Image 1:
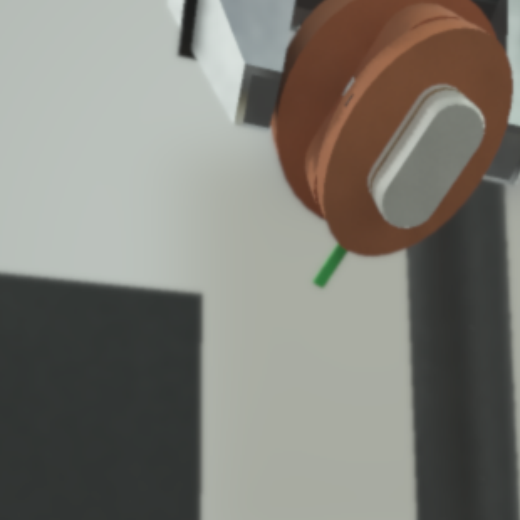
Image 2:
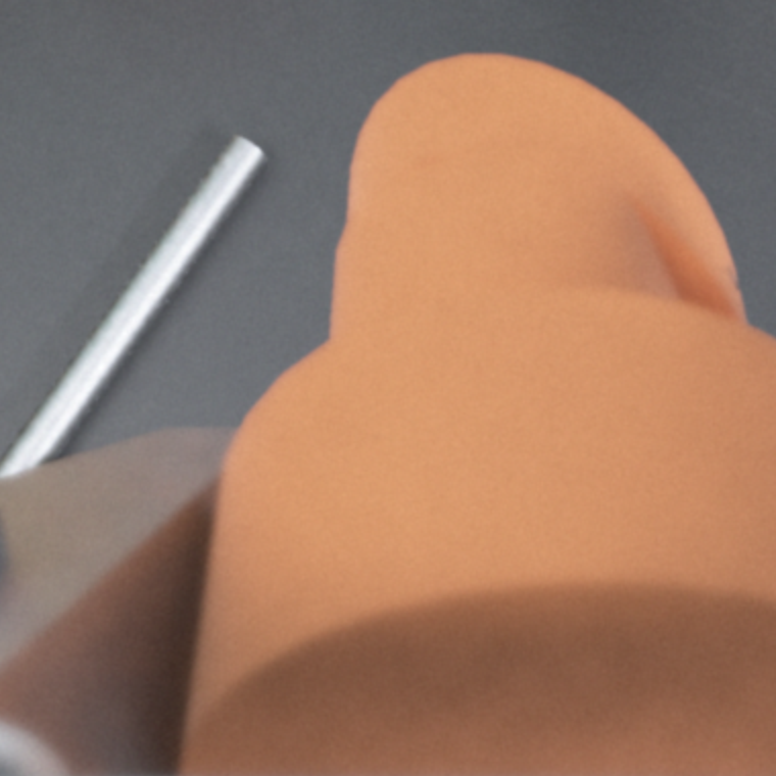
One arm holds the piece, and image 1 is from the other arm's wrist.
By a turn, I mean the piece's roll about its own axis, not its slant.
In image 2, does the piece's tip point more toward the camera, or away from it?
Away

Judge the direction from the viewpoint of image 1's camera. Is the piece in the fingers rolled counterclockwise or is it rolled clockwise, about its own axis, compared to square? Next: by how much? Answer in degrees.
20 deg clockwise

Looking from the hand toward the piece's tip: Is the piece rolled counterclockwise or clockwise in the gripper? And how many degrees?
20 deg counterclockwise

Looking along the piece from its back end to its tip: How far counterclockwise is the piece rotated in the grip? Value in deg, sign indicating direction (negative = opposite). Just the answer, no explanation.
20
